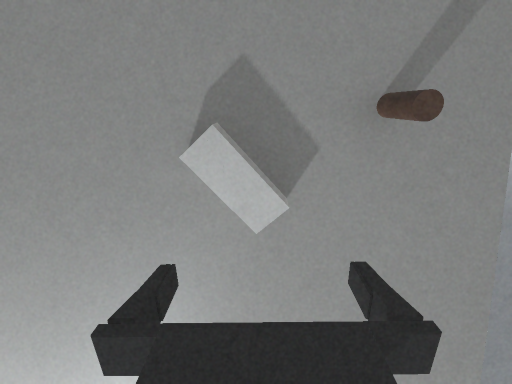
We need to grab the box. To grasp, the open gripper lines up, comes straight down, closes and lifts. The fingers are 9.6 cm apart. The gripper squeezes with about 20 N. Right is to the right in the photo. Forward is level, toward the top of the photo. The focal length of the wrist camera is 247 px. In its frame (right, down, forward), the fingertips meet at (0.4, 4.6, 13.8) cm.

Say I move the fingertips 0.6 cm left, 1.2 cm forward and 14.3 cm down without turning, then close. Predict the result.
A finger hits the box on the way in.
